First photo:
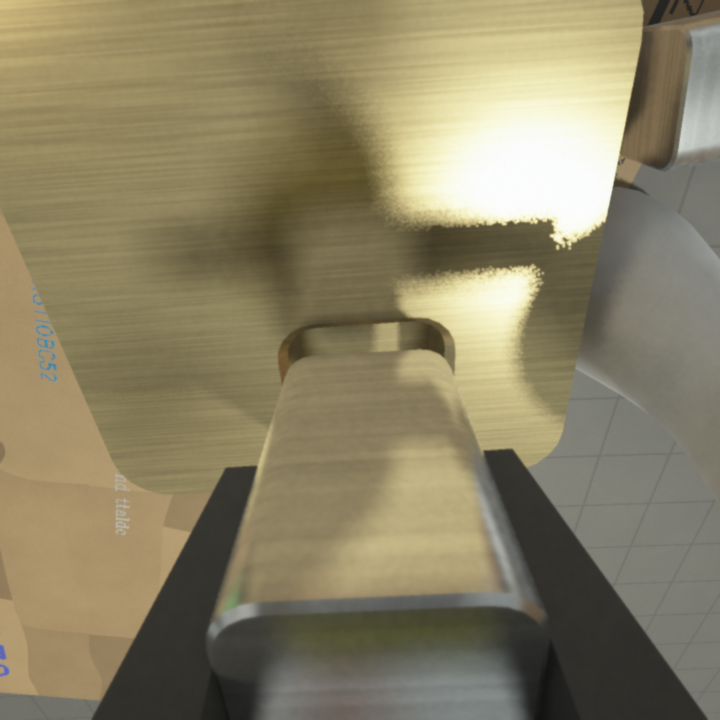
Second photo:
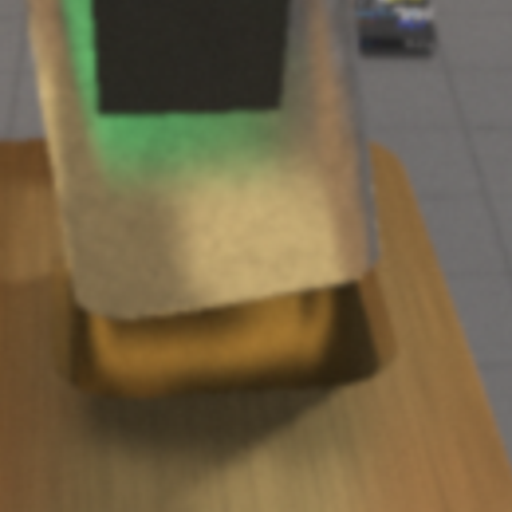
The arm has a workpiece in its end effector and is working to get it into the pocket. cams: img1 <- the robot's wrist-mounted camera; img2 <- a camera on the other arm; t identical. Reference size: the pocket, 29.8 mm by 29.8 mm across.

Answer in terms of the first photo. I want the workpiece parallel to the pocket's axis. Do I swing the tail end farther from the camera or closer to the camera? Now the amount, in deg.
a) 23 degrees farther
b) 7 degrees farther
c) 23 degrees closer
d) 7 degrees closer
b

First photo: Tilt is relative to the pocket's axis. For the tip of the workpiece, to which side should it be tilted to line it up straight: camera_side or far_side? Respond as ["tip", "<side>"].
["tip", "camera_side"]

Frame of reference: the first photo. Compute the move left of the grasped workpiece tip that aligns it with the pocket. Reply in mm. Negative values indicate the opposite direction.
0

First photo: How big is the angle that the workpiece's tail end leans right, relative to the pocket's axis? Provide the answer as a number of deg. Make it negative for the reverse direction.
-1

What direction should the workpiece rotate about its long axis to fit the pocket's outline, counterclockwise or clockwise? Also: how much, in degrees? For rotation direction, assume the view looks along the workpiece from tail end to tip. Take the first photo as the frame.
0 degrees
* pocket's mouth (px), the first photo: [369, 396]
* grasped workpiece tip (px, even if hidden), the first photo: [370, 423]
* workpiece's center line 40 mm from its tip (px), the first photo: [378, 621]
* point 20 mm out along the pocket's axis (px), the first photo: [375, 469]
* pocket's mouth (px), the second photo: [219, 303]
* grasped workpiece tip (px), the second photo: [221, 230]
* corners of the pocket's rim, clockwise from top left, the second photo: [66, 239], [347, 227], [389, 374], [70, 391]
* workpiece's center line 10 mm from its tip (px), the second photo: [209, 140]
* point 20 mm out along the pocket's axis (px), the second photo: [220, 121]
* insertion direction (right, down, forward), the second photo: [-0.04, 0.93, 0.37]
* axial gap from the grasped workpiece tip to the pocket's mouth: 8 mm
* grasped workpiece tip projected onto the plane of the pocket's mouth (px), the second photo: [221, 304]
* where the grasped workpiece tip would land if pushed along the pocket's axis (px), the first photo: [368, 396]
